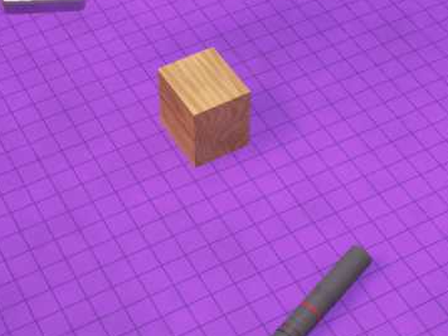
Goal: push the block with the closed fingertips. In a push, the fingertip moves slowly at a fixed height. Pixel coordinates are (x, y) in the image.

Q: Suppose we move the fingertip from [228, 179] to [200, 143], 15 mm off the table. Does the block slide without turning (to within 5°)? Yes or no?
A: No
